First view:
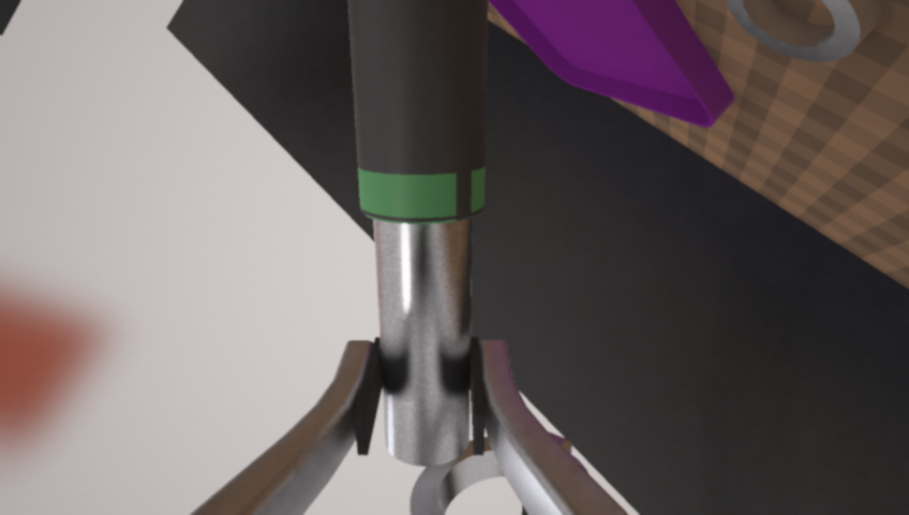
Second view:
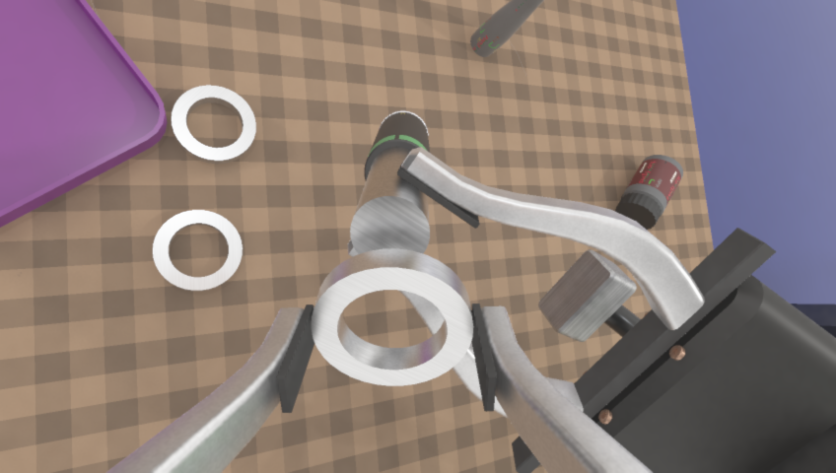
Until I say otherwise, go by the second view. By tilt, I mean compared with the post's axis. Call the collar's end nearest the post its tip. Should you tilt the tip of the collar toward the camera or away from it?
away
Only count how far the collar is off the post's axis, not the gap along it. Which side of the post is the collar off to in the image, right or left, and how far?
Right, 3.4 mm
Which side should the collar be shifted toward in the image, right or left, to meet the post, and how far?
Left, 3.4 mm
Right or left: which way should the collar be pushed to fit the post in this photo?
It should be pushed to the left.
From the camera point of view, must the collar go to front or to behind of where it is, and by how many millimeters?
To front, 23.0 mm
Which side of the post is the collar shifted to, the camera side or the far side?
The far side, 23.0 mm.
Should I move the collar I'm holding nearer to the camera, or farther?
I should move it nearer.
